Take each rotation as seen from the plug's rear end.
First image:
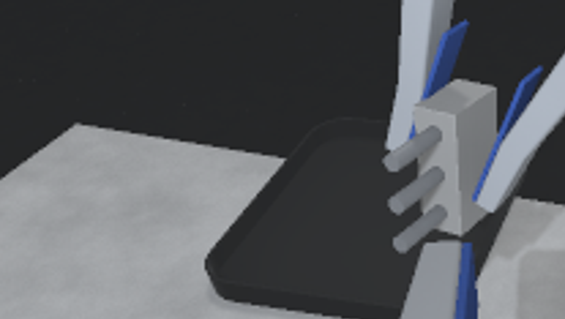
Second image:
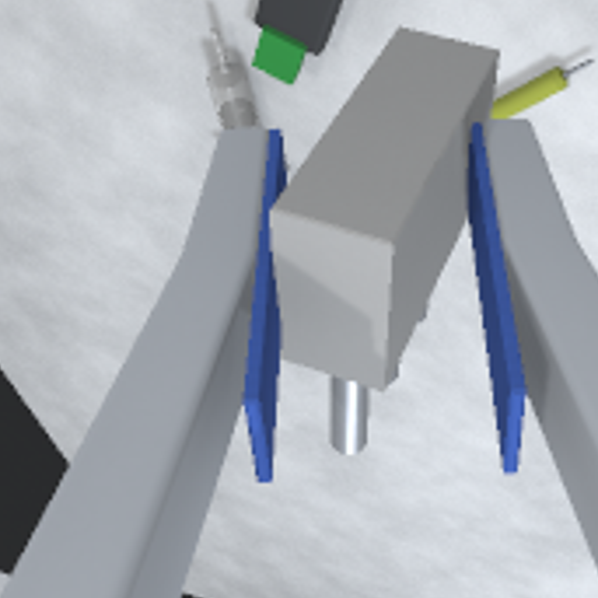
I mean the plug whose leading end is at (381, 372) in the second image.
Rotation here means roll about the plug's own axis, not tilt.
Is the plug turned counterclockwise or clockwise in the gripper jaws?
Clockwise
